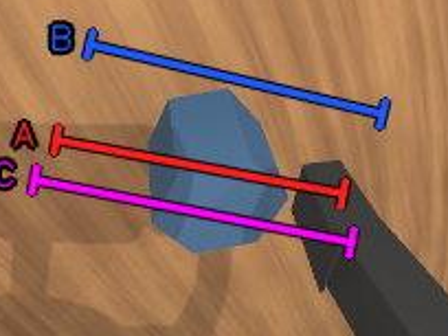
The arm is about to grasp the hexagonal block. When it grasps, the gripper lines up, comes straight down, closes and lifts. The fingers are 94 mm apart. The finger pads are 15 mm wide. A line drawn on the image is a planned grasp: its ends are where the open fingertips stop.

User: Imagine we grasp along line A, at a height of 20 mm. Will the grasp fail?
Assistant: No.
